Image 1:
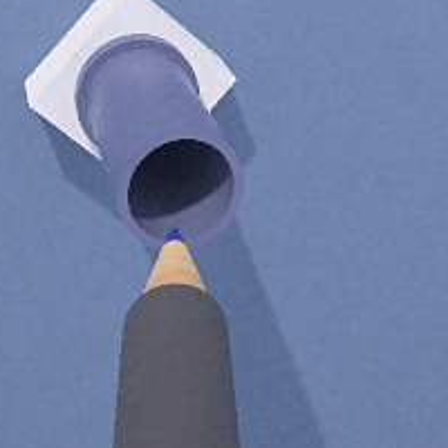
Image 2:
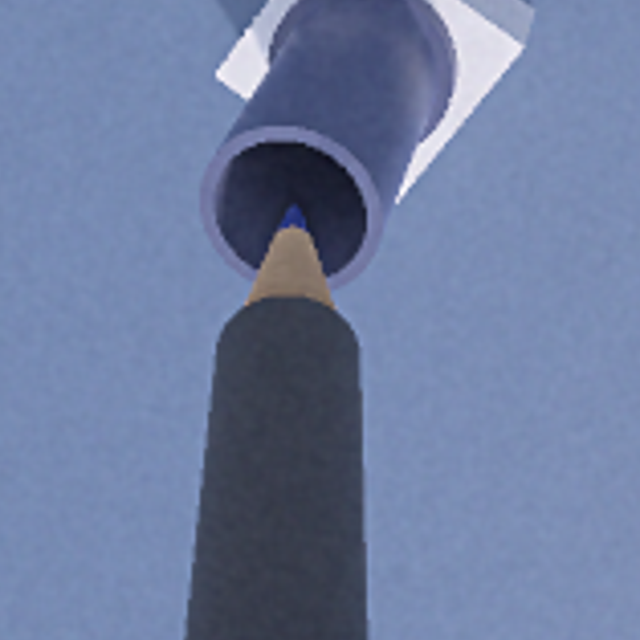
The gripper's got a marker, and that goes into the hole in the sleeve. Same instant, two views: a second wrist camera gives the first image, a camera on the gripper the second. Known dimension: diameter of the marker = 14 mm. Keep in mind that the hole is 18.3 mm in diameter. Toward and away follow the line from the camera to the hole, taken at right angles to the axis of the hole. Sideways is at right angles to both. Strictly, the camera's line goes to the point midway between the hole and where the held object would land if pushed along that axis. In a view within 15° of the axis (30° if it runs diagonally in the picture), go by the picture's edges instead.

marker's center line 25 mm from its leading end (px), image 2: (288,336)
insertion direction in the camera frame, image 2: [0.25, -0.31, 0.92]
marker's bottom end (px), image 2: (294,211)
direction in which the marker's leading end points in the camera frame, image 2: [0.04, -0.33, 0.94]
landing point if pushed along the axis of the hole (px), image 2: (307,184)
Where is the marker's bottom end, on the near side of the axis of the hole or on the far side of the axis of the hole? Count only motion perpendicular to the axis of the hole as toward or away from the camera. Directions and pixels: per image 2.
near side
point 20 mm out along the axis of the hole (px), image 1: (210,253)
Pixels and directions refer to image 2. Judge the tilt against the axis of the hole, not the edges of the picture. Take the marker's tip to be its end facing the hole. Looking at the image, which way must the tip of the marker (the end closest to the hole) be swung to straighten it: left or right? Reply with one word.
right
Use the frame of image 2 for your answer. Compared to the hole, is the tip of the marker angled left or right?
Left.
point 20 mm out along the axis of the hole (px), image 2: (245,300)
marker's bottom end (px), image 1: (174,231)
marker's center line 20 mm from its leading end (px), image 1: (175,298)
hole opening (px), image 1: (181,190)
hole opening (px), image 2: (289,212)
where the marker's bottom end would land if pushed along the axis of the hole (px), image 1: (166,211)
